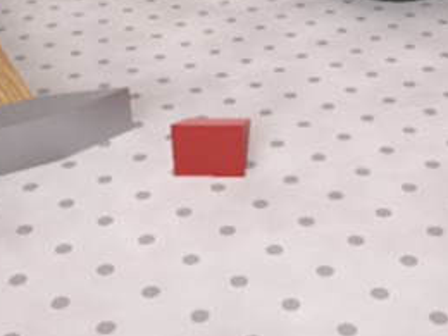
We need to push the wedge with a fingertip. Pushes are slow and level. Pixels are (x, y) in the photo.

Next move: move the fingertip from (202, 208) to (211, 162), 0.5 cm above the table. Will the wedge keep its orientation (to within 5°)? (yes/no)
yes

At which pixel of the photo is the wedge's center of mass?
(212, 139)

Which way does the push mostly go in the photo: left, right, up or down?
up
